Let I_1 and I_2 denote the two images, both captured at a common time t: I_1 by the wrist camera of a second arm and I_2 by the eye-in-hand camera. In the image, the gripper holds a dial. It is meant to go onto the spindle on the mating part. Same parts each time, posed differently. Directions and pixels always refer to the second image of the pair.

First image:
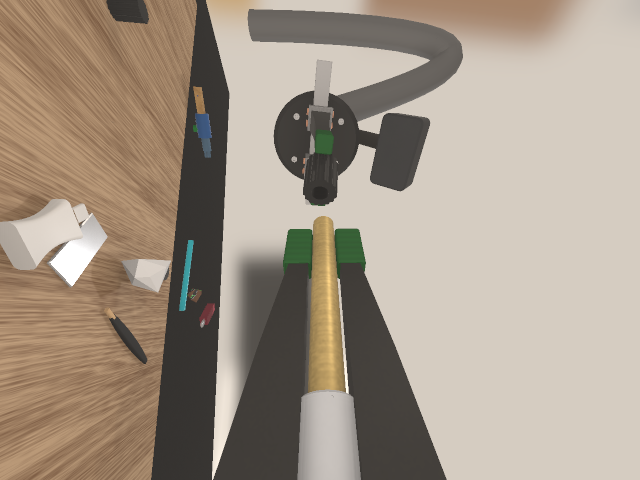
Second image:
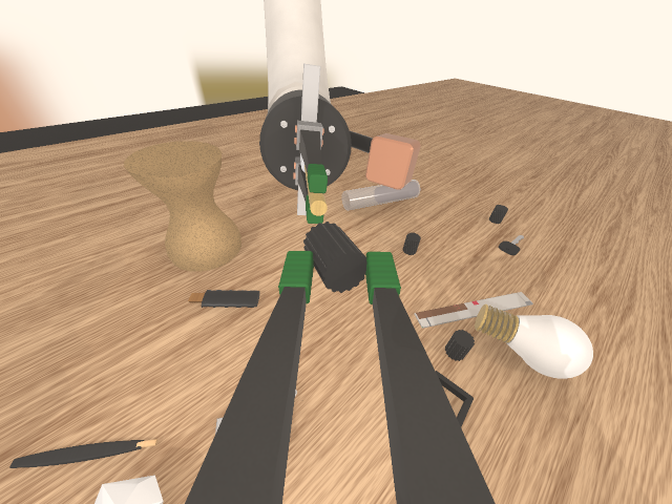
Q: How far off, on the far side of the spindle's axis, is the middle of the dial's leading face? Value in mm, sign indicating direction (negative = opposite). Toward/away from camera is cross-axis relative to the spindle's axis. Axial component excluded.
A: 1.1
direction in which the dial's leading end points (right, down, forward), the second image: [-0.38, -0.52, 0.77]

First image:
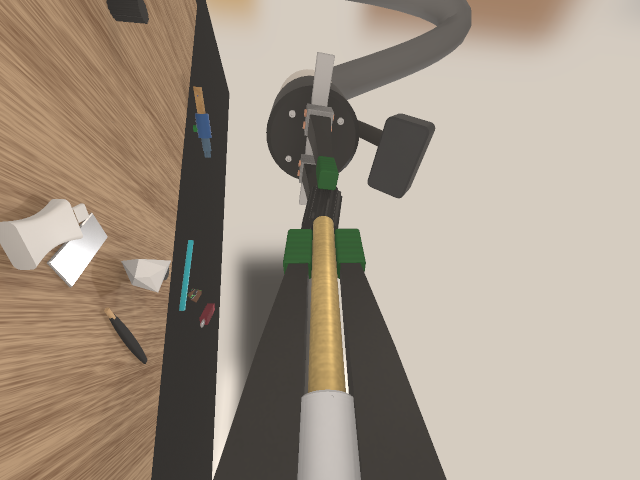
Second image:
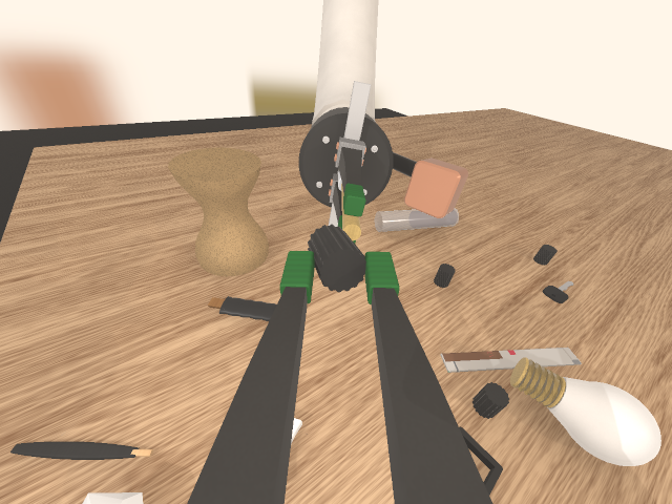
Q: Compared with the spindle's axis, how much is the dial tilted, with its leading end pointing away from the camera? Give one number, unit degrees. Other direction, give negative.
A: 6
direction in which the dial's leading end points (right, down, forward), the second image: [-0.26, -0.43, 0.86]

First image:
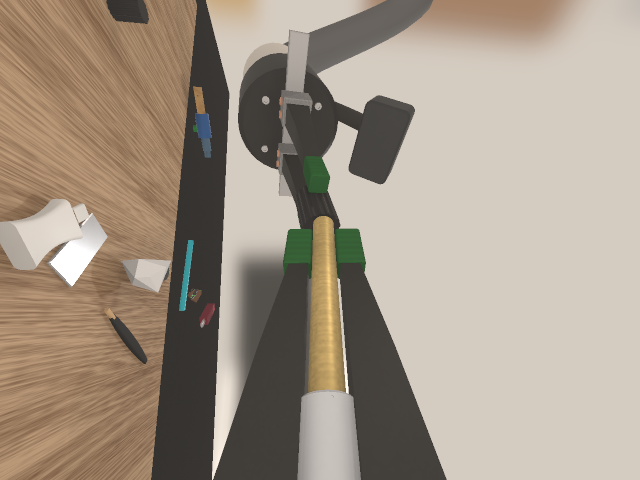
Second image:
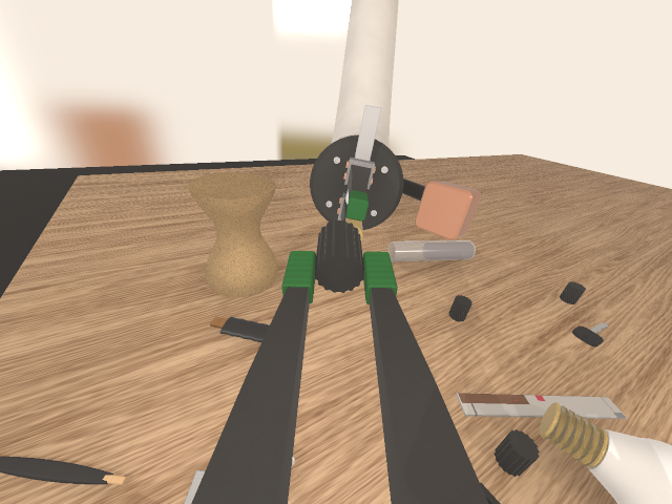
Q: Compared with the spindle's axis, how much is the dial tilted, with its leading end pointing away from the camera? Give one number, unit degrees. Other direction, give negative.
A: -12
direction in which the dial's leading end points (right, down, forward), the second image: [0.01, -0.59, 0.81]

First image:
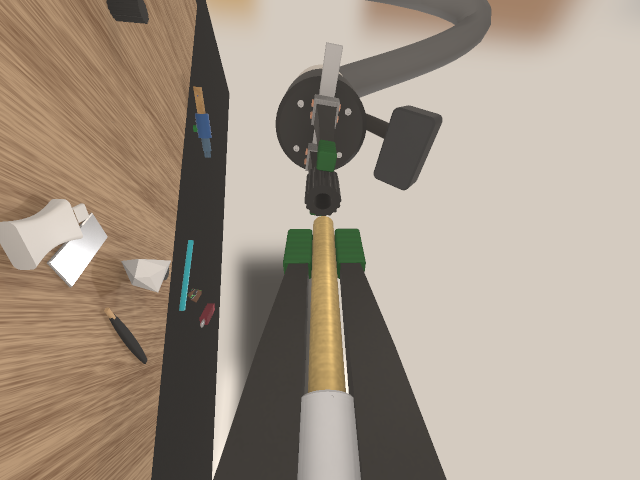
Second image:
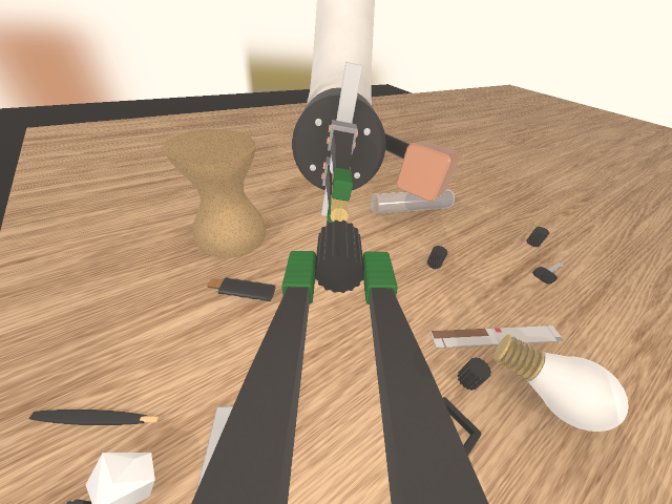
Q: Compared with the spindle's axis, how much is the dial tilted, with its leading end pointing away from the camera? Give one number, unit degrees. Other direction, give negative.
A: 0
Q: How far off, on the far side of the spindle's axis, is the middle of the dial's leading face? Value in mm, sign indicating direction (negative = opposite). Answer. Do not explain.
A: 0.0
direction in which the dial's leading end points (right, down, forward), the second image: [0.01, -0.59, 0.81]

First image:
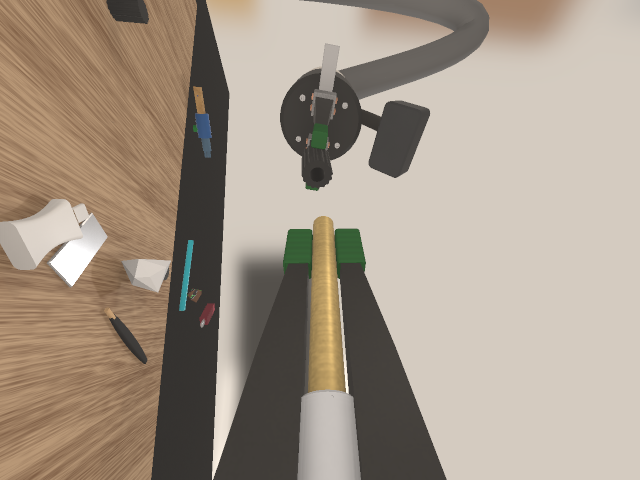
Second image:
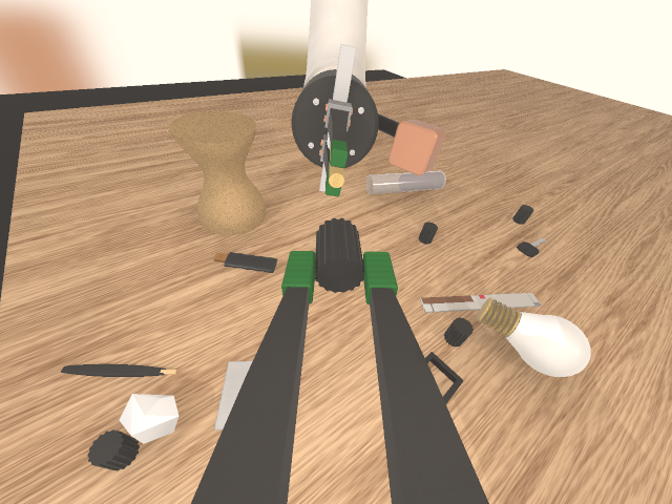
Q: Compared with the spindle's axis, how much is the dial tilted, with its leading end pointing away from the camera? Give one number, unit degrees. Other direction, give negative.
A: -4
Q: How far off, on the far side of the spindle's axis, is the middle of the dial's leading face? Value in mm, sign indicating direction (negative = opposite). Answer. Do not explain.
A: 2.7
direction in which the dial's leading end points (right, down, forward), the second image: [-0.04, -0.67, 0.74]

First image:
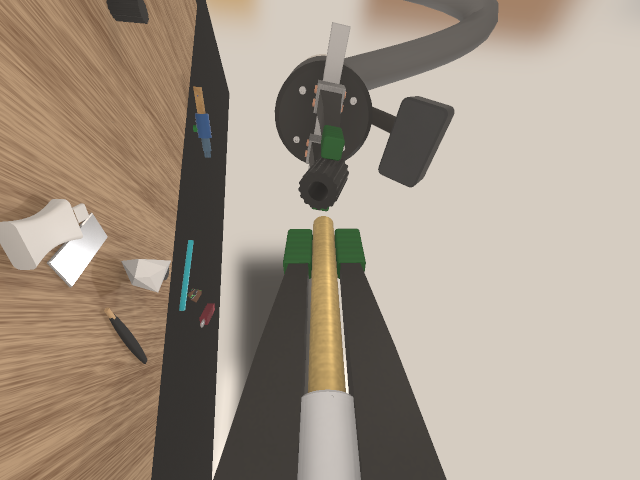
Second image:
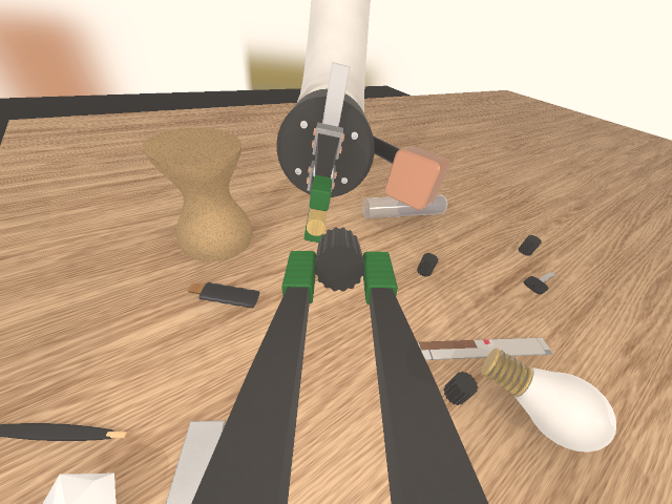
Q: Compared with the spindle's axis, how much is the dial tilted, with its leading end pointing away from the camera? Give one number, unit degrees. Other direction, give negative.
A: 16
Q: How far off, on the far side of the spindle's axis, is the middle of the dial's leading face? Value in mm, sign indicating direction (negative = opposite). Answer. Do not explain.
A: 3.3
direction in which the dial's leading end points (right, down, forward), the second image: [0.00, -0.34, 0.94]
